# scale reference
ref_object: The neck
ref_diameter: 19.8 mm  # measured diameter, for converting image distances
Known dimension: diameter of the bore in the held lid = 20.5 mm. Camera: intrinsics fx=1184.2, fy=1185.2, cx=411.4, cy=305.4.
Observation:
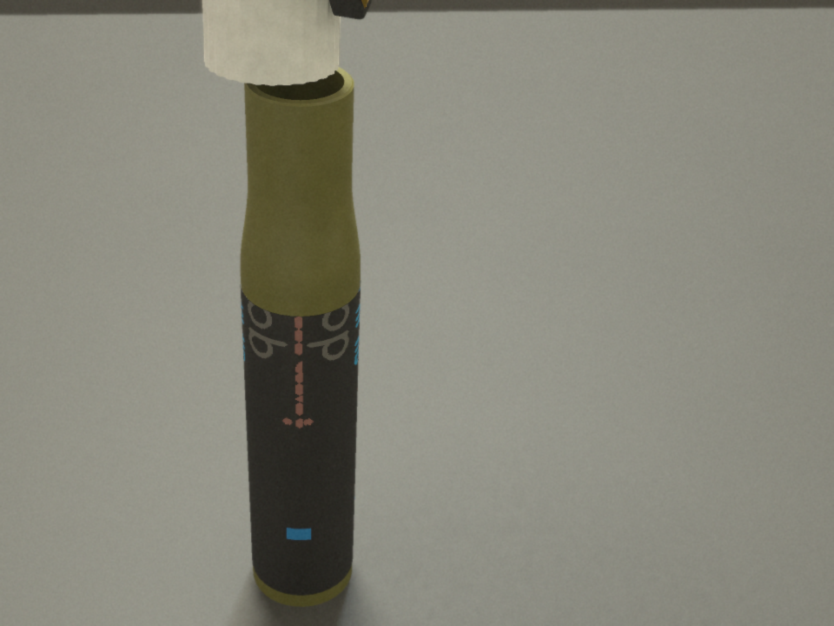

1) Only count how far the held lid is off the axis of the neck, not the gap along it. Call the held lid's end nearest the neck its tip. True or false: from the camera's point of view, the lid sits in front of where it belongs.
False
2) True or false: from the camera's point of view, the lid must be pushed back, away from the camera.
False
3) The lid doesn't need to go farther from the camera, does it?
No, it doesn't.
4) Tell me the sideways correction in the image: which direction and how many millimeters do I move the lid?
Right, 4.8 mm
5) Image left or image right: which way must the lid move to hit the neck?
Image right
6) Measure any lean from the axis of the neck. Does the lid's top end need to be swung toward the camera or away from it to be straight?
The top end needs to be swung toward the camera.
